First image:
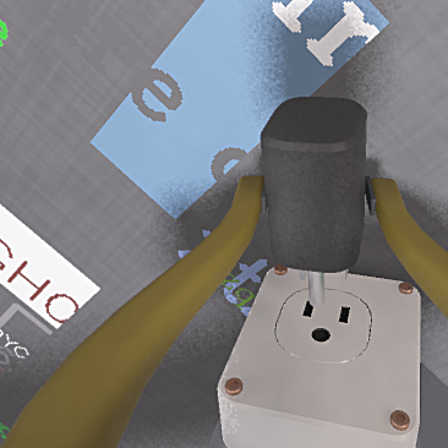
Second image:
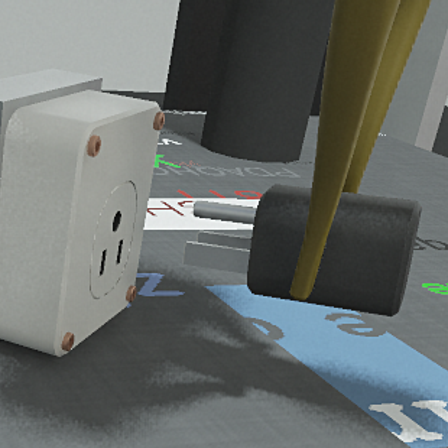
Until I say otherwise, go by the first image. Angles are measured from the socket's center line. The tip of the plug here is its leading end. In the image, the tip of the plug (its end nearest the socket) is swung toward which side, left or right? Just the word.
right

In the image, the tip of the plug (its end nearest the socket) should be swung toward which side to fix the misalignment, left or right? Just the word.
left

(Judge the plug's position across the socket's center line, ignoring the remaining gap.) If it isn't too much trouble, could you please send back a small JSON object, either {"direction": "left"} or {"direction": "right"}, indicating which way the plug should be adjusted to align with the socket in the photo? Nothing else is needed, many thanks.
{"direction": "right"}

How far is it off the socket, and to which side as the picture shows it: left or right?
1.3 mm to the left

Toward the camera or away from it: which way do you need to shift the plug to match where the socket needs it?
Away

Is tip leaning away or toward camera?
away

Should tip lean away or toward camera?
toward

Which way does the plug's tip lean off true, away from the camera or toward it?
Away
